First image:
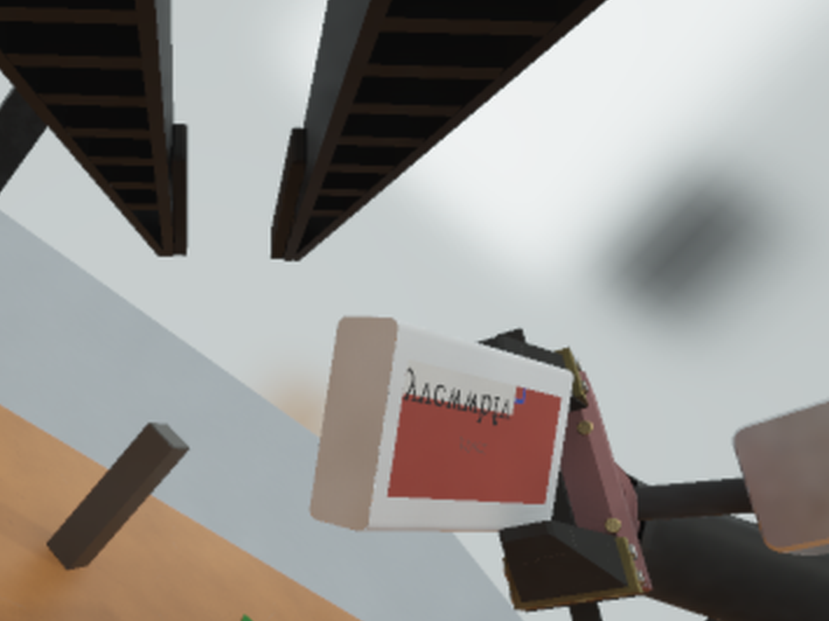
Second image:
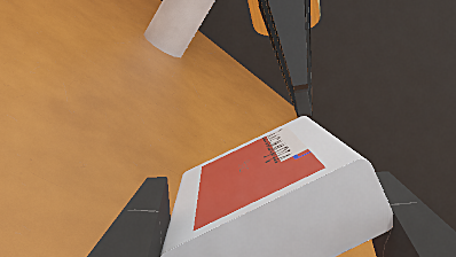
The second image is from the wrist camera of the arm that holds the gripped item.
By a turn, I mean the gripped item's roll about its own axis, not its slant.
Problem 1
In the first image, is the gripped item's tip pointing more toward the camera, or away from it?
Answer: Toward
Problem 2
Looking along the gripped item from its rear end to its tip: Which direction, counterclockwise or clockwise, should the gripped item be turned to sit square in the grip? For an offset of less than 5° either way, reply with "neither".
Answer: Clockwise
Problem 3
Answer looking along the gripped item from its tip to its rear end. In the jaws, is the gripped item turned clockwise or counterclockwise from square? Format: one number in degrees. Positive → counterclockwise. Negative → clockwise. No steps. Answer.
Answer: -25
